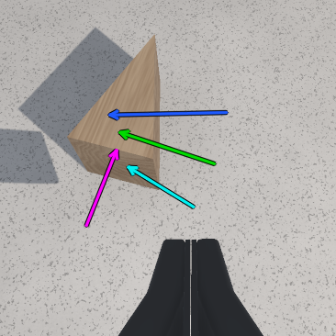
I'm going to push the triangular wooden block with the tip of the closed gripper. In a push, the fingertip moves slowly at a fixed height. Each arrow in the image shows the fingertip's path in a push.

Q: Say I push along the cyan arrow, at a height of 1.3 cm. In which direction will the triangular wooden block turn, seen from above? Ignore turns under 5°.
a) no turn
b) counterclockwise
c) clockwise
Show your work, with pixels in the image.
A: The push goes from (193, 206) to (128, 167).
In the image, it goes mostly left.
The center of mass is at (131, 127). Projected to the push's height, it's at (133, 133).
The push's line passes below the center of mass.
Pushing left, below the center of mass, turns it clockwise.
Answer: c
